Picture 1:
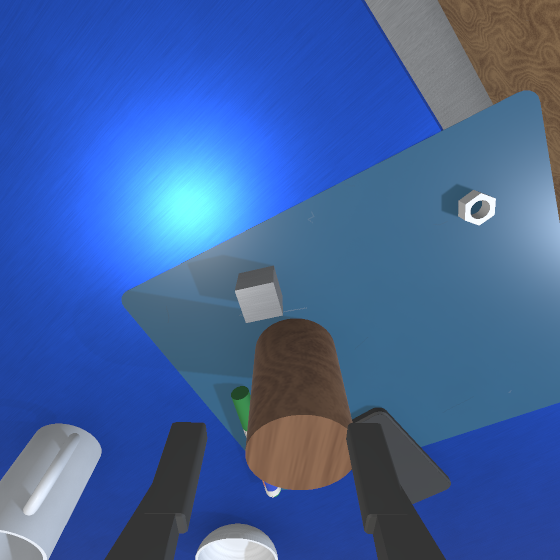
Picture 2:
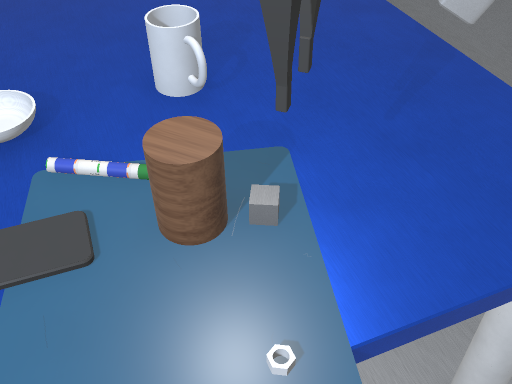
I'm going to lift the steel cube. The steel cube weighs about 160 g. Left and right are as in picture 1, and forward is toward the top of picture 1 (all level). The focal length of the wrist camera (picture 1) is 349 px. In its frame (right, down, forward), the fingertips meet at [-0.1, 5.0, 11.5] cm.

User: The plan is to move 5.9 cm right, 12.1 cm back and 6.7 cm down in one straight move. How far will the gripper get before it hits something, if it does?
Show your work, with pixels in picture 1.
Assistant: Path of the gripper's tip: [276, 430] to [367, 473]
Height above the table: 15.7 cm to 8.9 cm
After 13.3 cm, a finger hits the cylinder at [323, 474].
Answer: About 13.3 cm

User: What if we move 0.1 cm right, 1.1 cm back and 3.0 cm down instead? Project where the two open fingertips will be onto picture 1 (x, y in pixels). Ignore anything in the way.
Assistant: [224, 388] and [333, 389]

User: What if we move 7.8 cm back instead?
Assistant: [224, 557] and [331, 557]

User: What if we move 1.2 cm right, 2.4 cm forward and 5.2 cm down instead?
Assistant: [253, 290] and [359, 291]

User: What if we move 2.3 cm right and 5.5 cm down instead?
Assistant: [276, 332] and [374, 333]
